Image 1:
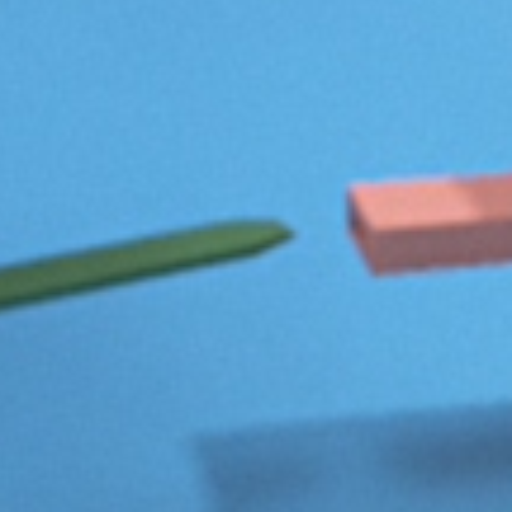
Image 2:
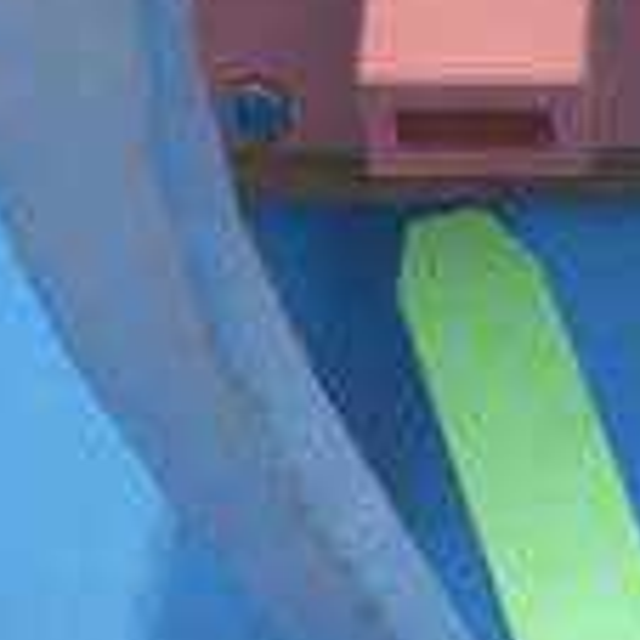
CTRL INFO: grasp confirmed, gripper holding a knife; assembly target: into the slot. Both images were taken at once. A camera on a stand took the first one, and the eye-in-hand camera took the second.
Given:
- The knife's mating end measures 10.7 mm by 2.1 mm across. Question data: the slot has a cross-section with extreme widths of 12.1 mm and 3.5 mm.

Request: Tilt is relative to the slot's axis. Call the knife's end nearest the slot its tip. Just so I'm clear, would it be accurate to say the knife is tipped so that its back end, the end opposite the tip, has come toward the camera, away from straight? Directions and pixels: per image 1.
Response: Yes

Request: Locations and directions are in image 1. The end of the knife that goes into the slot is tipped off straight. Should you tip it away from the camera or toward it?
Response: toward

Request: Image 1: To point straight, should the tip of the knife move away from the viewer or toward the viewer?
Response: toward

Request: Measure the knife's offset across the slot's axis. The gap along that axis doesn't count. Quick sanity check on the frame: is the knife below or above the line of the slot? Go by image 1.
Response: Above

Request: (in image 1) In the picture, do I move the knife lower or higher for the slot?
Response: Move it lower in the picture.

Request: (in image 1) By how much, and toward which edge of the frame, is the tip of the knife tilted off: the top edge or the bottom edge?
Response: 6° toward the top edge

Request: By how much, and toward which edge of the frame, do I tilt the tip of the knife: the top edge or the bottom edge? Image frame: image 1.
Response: 6° toward the bottom edge

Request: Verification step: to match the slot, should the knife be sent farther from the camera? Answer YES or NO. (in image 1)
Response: NO

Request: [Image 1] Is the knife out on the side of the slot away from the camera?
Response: Yes

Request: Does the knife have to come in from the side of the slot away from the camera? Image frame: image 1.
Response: Yes
